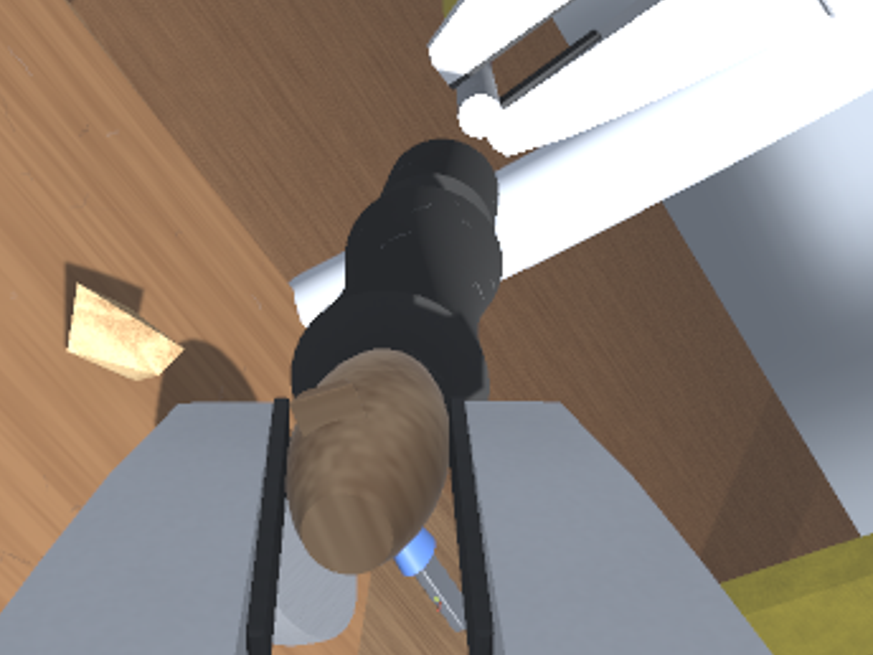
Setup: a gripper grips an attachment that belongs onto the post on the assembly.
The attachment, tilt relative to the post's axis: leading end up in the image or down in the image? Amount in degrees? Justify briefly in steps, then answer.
Leading end at [442, 192]
50 mm back along its center line: [400, 342]
If it were straight, that would be at [447, 342]
The difference has a component of 1.7 px down in the image
At about 9.66 px/mm, that's 1.7 / 9.66 = 0.2 mm
Its back end leans asin(0.2 / 50) = 0° that way
So: 0°
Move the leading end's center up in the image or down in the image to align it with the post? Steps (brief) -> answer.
Leading end at [442, 192], post at [480, 116]
Gap along the axis ≈ 48.3 mm
Pushed straight on, it lands at [440, 111]
Its miss has a component of 4.9 px up in the image
Scale that way ≈ 5.87 px/mm
Offset = 4.9 / 5.87 = 0.8 mm
So: Down
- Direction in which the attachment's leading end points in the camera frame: [0.14, -0.35, 0.93]
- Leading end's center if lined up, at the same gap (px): [494, 199]
